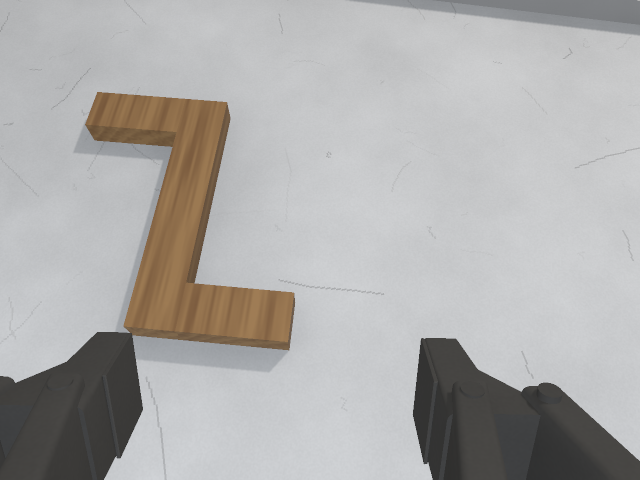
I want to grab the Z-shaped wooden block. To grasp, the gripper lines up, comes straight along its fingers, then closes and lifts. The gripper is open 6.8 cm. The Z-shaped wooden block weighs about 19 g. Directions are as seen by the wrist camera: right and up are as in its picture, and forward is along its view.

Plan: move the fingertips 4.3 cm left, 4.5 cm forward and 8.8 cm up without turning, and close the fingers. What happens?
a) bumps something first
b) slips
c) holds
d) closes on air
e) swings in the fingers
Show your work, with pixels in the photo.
Open fingertips: (54, 71) and (260, 74)
Their height above the table: 5.0 cm
Way in: clear.
Between the pads: nothing. They close 4.0 cm to the side of it.
Answer: d
